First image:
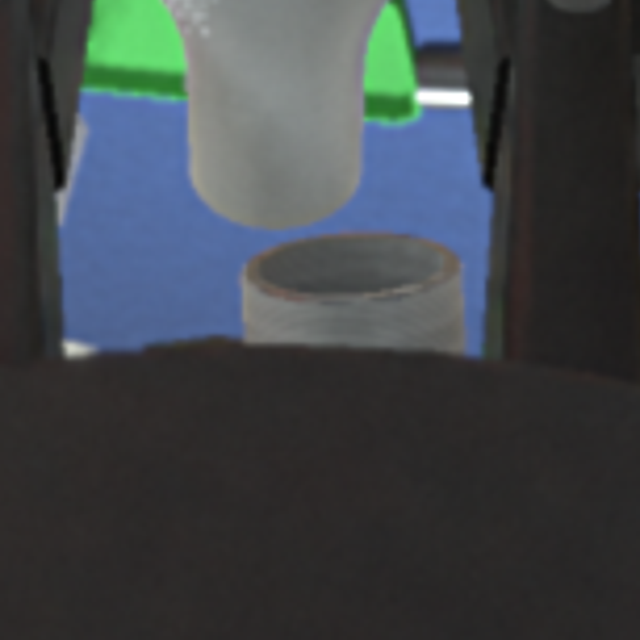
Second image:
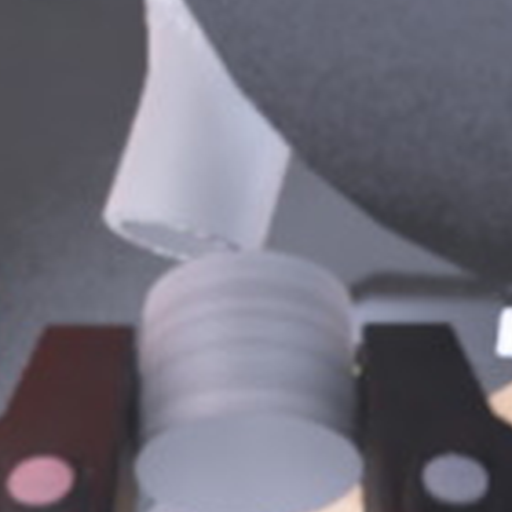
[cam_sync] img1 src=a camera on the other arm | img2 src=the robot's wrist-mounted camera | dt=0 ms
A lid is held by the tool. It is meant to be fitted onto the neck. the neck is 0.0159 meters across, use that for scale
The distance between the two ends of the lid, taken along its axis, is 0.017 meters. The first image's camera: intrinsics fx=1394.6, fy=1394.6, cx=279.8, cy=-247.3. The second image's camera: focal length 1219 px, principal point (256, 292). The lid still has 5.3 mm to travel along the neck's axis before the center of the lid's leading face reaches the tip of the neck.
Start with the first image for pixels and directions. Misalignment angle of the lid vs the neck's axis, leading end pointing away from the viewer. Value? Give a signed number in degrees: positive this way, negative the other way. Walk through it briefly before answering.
Leading end at (350, 263)
10 mm back along its center line: (357, 376)
If it were straight, that would be at (348, 339)
The difference has a component of 46.8 px toward the viewer
At about 9.21 px/mm, that's 46.8 / 9.21 = 5.1 mm
Its rear end leans asin(5.1 / 10) = 31° that way, so its leading end points away from the viewer
=> 31
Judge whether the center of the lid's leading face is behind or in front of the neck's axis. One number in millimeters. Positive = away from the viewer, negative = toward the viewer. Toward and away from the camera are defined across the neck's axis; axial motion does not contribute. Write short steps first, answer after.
The first image: leading end at (350, 263), neck at (275, 166)
The second image: leading end at (248, 312), neck at (179, 243)
Let g be the gap along the axis, d the offset away from the first image's camera, and s the offset to the right in the first image
s ≈ 7.0 mm
In the first image it looks 8.4 mm out along the axis: 0.72 g - 0.7 d + 0.02 s = 8.4
In the second image it looks 4.3 mm out along the axis: 0.98 g + 0.2 d + 0.05 s = 4.3
Solving: g = 5.3 mm, d = -6.3 mm
=> -6.3
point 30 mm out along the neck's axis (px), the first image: (276, 385)
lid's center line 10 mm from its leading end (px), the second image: (248, 400)
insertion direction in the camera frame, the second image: [0.28, -0.94, 0.18]
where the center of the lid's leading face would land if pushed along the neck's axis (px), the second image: (264, 260)
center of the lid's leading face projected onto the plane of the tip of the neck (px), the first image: (351, 220)
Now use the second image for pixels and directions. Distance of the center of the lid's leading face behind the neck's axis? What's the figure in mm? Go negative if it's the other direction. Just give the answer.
-4.1
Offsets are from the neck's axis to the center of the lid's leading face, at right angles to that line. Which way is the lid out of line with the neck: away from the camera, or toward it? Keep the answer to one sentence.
It is out of line toward the camera.
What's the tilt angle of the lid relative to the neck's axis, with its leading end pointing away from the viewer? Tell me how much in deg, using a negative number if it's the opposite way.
28
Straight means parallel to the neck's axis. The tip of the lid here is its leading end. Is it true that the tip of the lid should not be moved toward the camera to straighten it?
No
